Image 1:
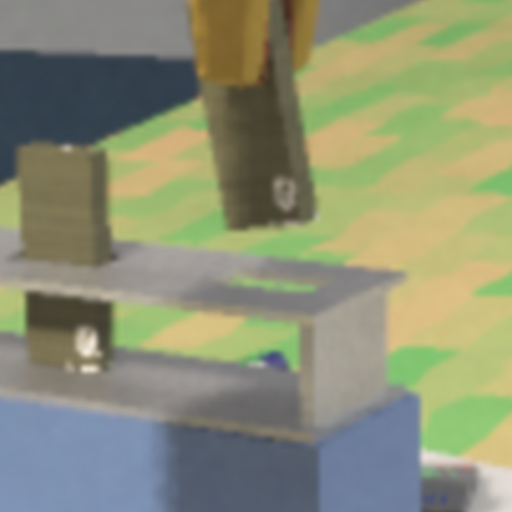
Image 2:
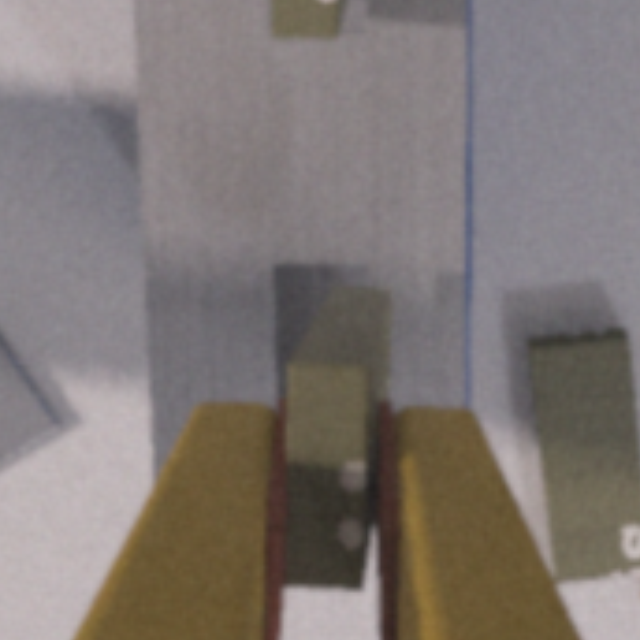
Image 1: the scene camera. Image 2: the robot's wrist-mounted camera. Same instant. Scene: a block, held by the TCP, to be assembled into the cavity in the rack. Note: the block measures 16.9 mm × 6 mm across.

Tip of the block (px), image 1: (272, 224)
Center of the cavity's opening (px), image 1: (271, 280)
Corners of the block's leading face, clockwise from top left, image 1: (226, 231), (244, 223), (319, 218), (301, 226)
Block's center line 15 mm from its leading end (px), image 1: (258, 146)
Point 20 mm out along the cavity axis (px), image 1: (269, 174)
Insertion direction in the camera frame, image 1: [0.06, 0.92, 0.38]
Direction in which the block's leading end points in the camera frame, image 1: [0.21, 0.93, 0.31]
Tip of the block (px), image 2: (360, 367)
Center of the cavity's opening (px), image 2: (322, 357)
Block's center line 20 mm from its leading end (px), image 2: (347, 409)
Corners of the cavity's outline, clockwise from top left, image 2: (272, 263), (369, 263), (371, 449), (276, 449)
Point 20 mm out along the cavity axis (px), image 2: (313, 428)
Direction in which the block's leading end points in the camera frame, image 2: [0.06, -0.04, 1.00]
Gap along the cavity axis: 9.4 mm
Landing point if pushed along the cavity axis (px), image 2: (362, 337)
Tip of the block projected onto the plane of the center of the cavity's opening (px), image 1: (273, 273)

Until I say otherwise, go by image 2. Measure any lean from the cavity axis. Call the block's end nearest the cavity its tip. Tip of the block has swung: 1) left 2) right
2

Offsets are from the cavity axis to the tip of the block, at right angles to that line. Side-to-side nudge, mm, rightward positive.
-4.2 mm

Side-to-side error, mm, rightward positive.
4.2 mm

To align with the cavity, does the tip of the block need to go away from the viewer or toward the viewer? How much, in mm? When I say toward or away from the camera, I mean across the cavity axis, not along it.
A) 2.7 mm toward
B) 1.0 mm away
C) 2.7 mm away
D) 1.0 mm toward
C

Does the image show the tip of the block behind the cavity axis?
No

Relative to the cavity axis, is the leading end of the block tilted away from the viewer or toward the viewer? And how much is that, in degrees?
9° away

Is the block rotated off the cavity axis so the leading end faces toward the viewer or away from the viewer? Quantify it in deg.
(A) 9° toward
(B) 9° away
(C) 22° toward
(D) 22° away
B

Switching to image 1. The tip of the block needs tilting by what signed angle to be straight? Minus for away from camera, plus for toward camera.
-3°

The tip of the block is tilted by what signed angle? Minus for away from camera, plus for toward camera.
+3°
